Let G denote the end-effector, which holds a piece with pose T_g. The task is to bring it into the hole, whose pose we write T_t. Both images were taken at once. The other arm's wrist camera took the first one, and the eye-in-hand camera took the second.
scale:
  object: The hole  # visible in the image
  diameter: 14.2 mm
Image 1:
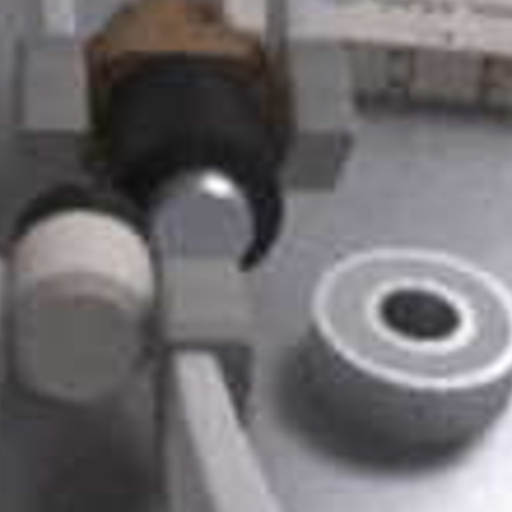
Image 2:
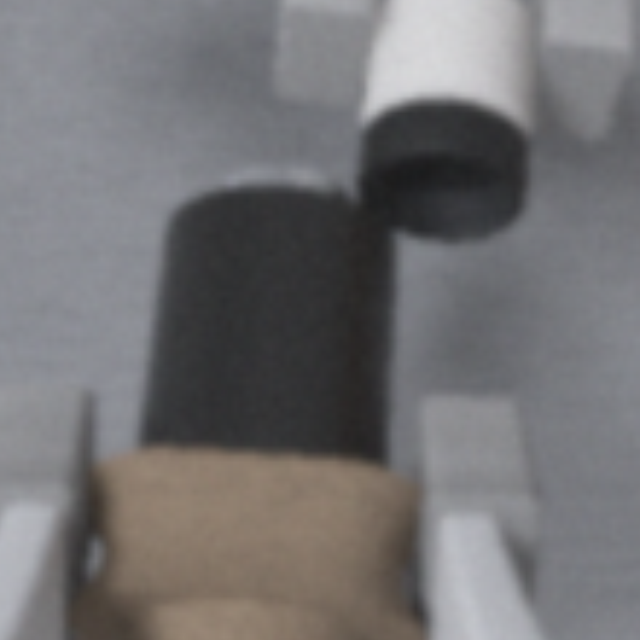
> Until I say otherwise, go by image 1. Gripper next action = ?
Tilt the piece's tail end 2° right, pivoting on its leading end. Move the piece 15.6 mm left and 1.3 mm towards the camera. Then slide it straight in.

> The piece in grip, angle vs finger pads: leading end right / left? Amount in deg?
left, 3°
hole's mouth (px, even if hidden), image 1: (81, 241)
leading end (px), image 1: (201, 233)
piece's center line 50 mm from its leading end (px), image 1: (170, 83)
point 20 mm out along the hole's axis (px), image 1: (83, 170)
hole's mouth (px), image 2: (440, 198)
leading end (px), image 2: (286, 200)
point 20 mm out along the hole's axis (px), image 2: (425, 370)
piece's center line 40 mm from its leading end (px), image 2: (251, 574)
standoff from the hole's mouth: 2.6 mm
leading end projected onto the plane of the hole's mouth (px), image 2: (289, 179)
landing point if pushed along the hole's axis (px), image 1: (202, 243)
